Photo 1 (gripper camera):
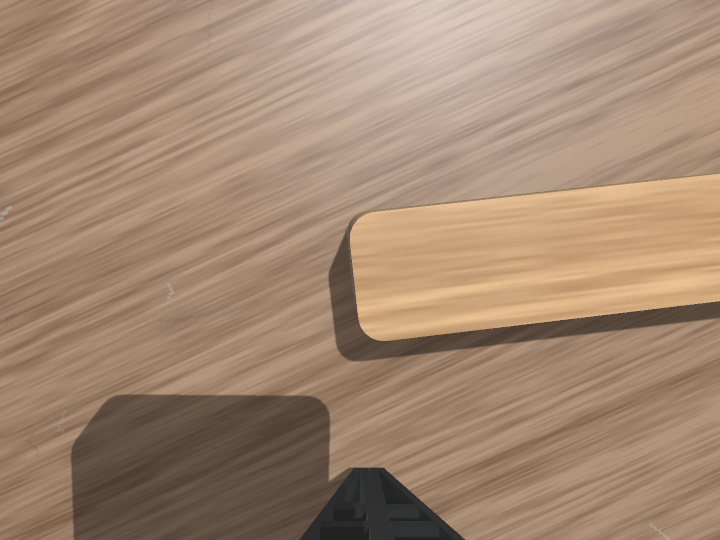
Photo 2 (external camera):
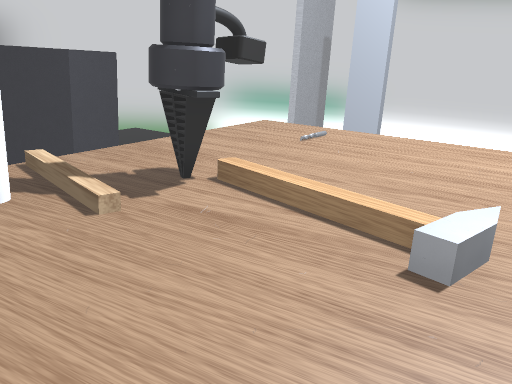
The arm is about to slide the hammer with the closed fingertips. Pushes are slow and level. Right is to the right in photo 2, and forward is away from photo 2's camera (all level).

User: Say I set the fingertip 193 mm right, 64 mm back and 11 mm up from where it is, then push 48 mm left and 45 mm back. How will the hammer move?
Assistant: It slides, and turns counterclockwise by about 25° (seen from above).
